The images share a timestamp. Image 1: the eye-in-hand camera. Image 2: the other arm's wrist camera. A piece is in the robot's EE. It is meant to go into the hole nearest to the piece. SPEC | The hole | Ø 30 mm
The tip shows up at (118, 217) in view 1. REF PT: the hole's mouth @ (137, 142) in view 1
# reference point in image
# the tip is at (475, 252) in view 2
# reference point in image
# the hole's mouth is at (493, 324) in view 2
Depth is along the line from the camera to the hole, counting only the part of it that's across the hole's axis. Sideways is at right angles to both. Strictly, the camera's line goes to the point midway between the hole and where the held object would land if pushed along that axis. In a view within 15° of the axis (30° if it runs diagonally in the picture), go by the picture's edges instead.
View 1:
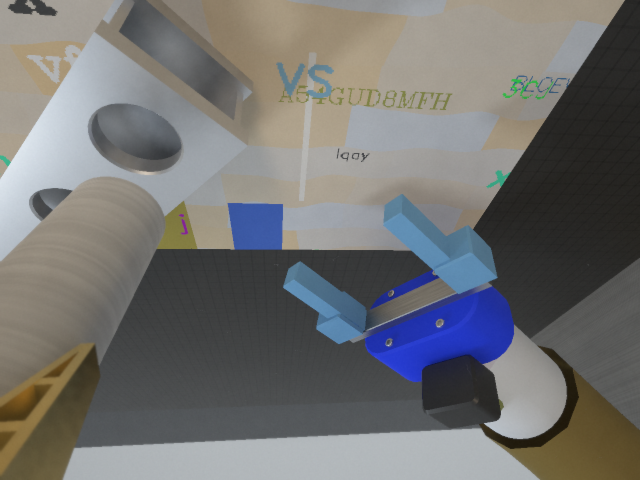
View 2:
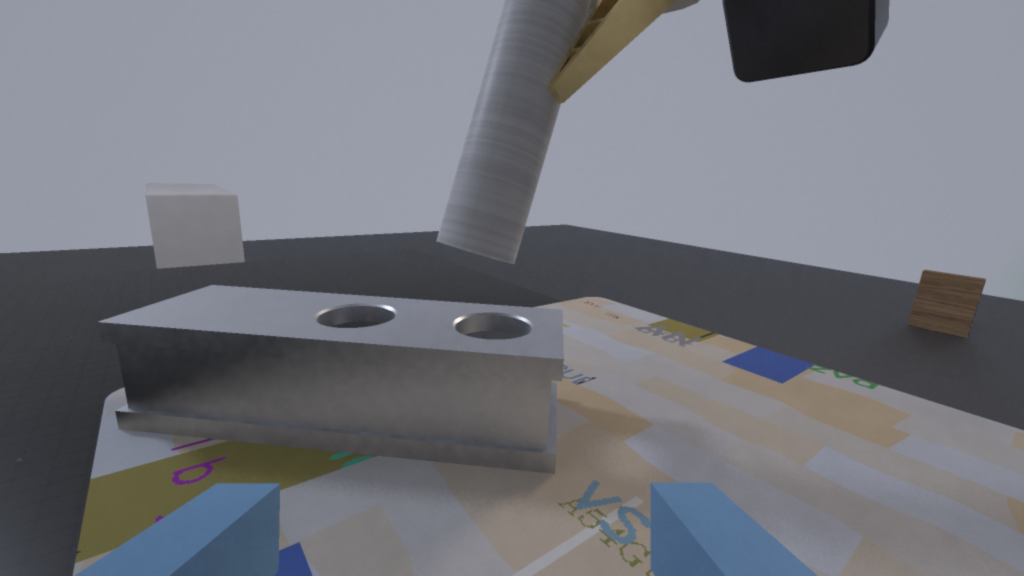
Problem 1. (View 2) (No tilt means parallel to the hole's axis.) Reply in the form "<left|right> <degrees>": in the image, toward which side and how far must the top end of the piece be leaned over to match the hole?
left 14
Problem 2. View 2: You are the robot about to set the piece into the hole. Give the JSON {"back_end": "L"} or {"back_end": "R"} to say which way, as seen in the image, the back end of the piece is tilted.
{"back_end": "R"}
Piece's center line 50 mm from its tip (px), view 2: (513, 120)
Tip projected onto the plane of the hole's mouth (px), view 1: (138, 159)
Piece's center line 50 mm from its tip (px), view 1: (34, 334)
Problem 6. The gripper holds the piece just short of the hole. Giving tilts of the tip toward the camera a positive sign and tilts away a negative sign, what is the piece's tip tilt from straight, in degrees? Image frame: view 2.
+12°
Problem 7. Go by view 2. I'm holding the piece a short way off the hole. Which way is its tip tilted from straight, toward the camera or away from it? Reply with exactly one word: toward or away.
toward
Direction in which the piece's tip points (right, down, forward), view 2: [-0.28, 0.96, 0.04]
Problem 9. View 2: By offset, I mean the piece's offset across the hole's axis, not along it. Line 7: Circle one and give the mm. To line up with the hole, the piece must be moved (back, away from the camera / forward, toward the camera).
Back, away from the camera, 3.0 mm
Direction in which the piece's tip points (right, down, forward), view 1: [-0.07, -0.57, 0.82]
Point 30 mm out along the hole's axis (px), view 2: (496, 249)
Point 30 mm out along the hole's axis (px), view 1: (115, 204)
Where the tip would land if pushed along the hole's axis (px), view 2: (473, 327)
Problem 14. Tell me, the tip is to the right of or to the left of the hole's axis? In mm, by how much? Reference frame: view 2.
Left, 7.5 mm
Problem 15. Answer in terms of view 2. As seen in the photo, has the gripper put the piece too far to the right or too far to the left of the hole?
It has put it too far to the left.
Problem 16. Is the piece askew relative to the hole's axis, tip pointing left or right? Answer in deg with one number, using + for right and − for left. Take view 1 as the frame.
9
